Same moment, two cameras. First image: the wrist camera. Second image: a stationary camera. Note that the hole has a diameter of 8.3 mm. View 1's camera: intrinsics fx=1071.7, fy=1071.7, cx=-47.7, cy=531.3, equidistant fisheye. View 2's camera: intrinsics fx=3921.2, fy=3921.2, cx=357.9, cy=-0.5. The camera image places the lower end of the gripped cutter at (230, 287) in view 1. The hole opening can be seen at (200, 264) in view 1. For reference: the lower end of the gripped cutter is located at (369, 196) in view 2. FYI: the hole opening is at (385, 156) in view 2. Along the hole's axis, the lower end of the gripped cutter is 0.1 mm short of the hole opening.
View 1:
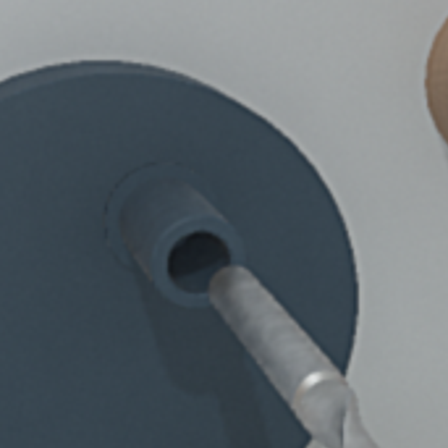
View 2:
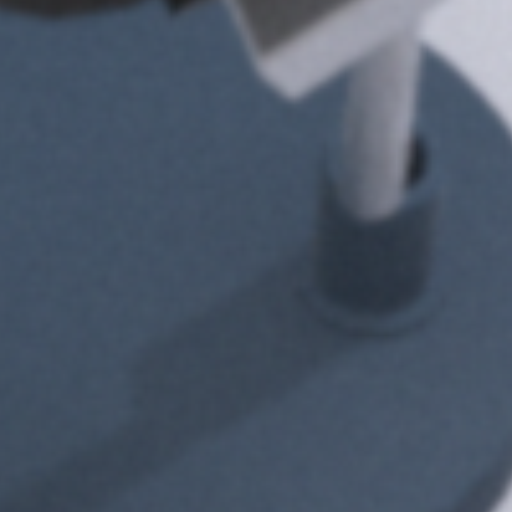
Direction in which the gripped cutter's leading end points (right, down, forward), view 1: [-0.06, -0.54, 0.84]
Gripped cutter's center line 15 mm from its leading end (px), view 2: (379, 106)
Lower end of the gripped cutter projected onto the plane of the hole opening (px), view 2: (368, 197)
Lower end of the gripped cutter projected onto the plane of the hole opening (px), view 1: (230, 287)
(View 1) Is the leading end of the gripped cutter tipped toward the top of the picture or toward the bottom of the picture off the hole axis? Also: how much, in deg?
0 degrees
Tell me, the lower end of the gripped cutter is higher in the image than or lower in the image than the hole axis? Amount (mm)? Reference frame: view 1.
3 mm lower
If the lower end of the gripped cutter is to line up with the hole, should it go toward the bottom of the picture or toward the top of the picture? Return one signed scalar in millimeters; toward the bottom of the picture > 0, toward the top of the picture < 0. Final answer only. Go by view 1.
-3
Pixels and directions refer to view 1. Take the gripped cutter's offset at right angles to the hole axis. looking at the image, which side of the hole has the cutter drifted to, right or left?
right
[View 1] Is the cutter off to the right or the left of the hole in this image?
The right
